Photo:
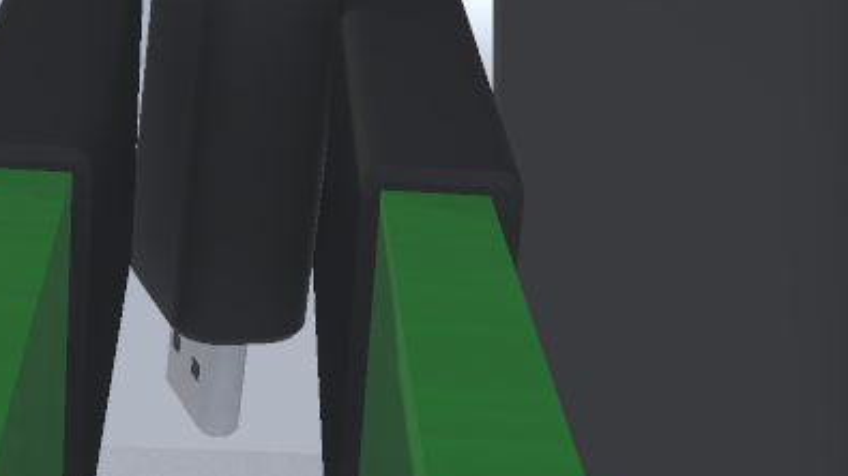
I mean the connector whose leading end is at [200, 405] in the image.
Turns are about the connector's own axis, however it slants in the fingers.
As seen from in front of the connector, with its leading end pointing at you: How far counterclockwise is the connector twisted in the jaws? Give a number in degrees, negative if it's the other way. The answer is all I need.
-20
